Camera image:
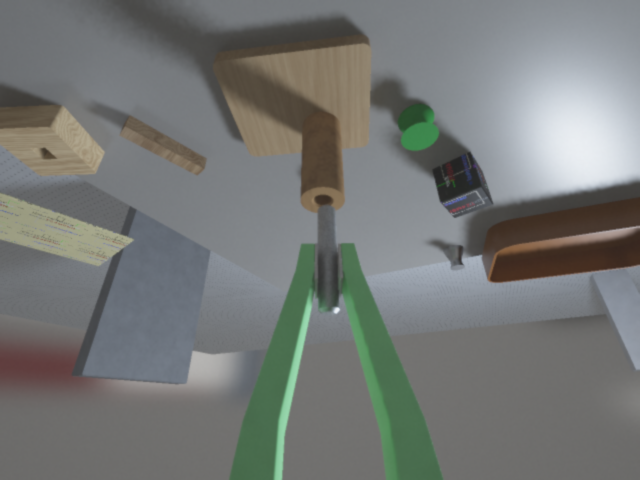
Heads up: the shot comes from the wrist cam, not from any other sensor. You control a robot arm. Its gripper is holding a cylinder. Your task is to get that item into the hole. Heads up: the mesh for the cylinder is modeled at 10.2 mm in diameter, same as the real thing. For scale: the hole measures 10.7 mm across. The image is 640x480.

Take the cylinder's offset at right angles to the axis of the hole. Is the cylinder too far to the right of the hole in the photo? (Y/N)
Y
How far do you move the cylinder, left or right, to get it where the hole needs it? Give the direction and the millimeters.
2.1 mm left
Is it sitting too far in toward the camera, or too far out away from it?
Too far in toward the camera
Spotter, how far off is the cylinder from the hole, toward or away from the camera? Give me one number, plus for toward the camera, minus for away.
+4.5 mm
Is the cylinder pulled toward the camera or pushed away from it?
pulled
